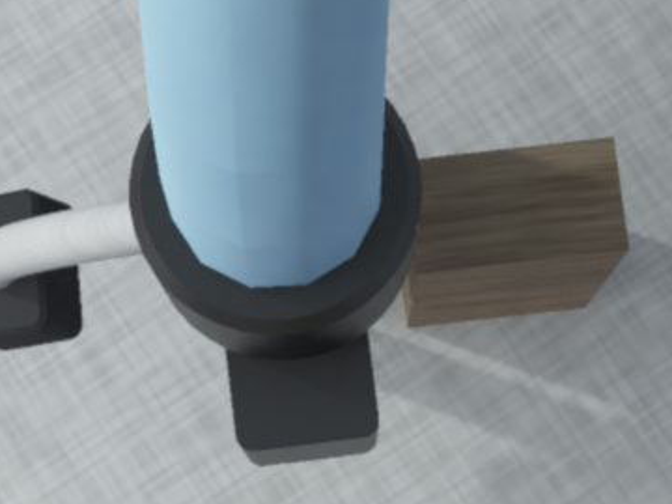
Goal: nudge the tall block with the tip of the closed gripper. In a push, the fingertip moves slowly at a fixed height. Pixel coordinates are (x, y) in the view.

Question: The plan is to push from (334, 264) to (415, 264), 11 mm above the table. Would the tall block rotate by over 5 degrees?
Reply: No.
